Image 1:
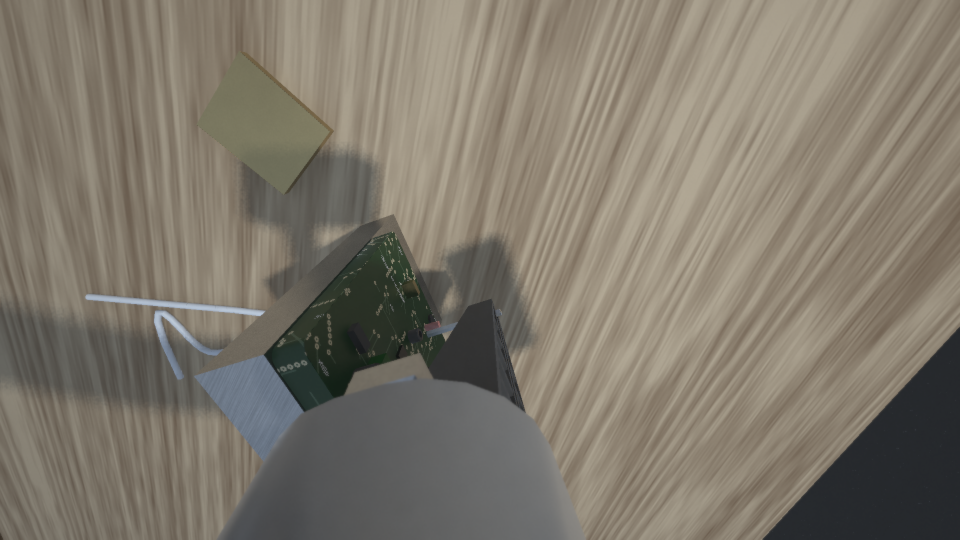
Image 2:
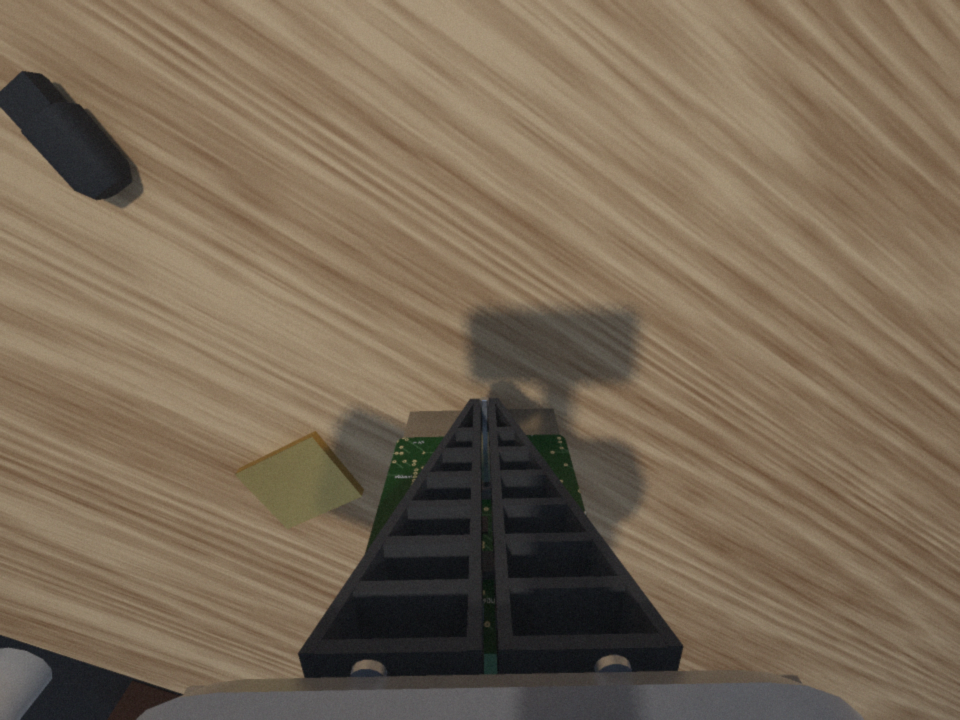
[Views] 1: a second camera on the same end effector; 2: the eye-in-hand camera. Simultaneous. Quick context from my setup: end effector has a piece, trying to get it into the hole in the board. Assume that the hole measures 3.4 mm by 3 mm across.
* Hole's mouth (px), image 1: (420, 334)
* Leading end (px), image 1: (427, 334)
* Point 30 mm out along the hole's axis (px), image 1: (485, 315)
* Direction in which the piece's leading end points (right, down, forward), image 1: [-0.94, 0.31, 0.13]
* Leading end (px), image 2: (486, 479)
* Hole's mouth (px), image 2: (486, 484)
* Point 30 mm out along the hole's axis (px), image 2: (484, 414)
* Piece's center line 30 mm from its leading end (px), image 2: (484, 406)
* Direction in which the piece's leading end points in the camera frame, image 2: [0.02, 0.92, 0.40]
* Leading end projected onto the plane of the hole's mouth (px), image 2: (486, 487)
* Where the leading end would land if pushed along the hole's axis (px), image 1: (419, 336)

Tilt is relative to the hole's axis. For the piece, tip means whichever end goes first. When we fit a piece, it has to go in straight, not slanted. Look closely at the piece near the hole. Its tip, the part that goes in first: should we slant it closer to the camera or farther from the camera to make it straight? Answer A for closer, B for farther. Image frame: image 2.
B

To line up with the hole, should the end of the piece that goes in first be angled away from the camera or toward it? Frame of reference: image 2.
away

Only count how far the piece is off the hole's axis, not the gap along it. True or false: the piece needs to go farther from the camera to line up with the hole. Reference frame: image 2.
True

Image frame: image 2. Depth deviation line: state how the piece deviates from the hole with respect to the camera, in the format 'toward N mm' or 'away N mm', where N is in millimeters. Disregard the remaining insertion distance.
toward 1.9 mm

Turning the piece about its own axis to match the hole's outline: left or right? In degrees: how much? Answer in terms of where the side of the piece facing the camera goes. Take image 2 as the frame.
Hard to tell from this view: somewhere between 26.0° left and 15.0° right. I'd look again from closer, or from another side.
